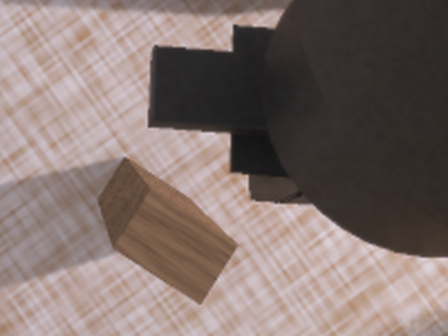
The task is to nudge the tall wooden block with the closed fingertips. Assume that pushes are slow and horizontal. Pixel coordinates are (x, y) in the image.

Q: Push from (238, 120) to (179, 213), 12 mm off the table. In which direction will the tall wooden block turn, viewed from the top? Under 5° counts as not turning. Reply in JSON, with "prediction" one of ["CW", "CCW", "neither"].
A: {"prediction": "CW"}
